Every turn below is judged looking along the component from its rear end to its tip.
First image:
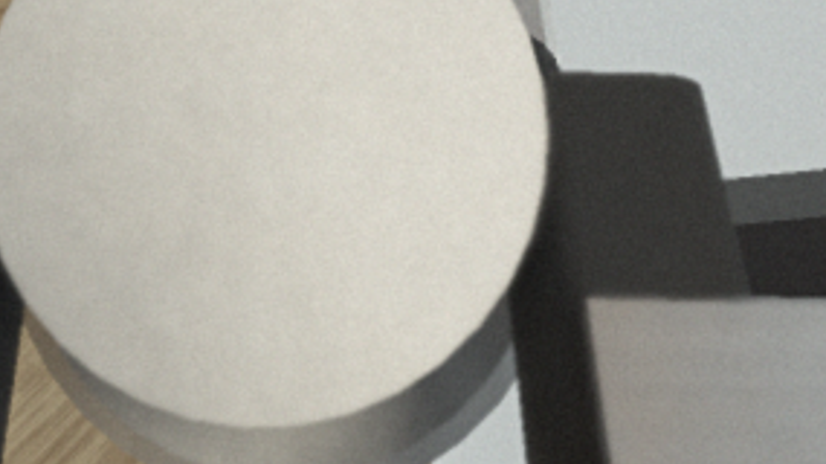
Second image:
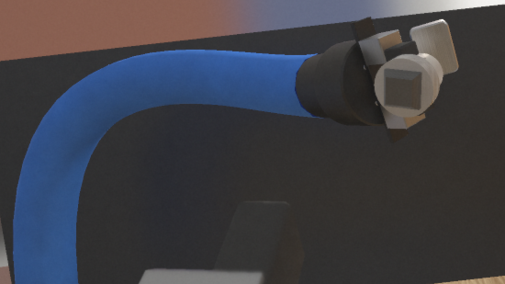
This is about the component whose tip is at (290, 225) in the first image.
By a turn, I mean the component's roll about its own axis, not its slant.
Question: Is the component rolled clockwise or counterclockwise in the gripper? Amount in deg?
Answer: 19° counterclockwise
